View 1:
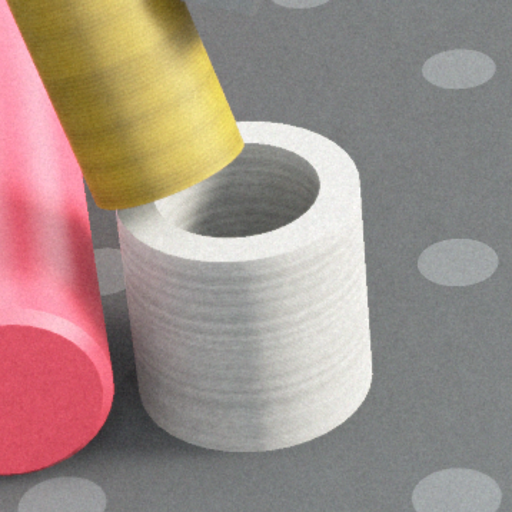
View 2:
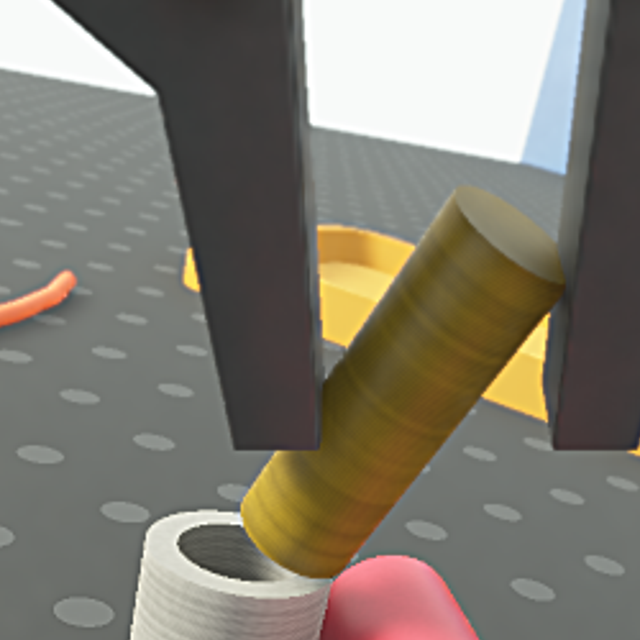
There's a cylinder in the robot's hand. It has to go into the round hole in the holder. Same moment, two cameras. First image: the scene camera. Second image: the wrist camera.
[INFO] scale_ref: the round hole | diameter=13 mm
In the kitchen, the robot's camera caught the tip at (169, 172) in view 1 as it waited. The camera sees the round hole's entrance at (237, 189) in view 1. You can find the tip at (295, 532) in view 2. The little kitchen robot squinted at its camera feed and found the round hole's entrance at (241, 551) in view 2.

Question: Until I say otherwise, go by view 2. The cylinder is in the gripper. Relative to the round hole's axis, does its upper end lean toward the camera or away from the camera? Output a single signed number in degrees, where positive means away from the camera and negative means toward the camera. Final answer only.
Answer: -14
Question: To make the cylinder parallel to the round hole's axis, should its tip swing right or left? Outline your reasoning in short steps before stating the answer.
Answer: Tip at (295, 532)
30 mm back along its center line: (464, 303)
If it were straight, that would be at (359, 234)
The difference has a component of 111.6 px right
At about 11.28 px/mm, that's 111.6 / 11.28 = 9.9 mm
Its upper end leans asin(9.9 / 30) = 19° that way, so its tip points left
Final answer: Right
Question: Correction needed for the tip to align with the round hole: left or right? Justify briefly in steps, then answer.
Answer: Tip at (295, 532), round hole at (241, 551)
Gap along the axis ≈ 2.7 mm
Pushed straight in, it lands at (290, 555)
Its miss has a component of 48.1 px right
Scale that way ≈ 9.88 px/mm
Offset = 48.1 / 9.88 = 4.9 mm
Final answer: Left
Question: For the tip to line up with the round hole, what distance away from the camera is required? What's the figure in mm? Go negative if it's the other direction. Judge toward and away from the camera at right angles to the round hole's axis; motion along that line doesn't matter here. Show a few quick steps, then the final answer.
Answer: View 2: tip at (295, 532), round hole at (241, 551)
View 1: tip at (169, 172), round hole at (237, 189)
Let g be the gap along the axis, d the offset away from view 2's camera, and s the offset to the right in view 2
s ≈ 4.9 mm
In view 2 it looks 3.0 mm out along the axis: 0.91 g + 0.42 d - 0.01 s = 3.0
In view 1 it looks 1.8 mm out along the axis: 0.83 g - 0.56 d + 0.09 s = 1.8
Solving: g = 2.7 mm, d = 1.5 mm
Final answer: -1.5
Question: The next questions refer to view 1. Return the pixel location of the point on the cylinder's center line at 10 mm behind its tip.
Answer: (119, 55)
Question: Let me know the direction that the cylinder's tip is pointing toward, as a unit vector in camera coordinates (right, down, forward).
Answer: [0.37, 0.86, 0.35]
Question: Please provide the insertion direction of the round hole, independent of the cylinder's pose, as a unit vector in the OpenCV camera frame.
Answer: [0.06, 0.78, 0.62]
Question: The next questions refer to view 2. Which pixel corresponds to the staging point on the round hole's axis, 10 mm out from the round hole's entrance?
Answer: (259, 460)
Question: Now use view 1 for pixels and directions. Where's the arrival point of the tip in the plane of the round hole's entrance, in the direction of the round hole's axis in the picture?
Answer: (173, 200)
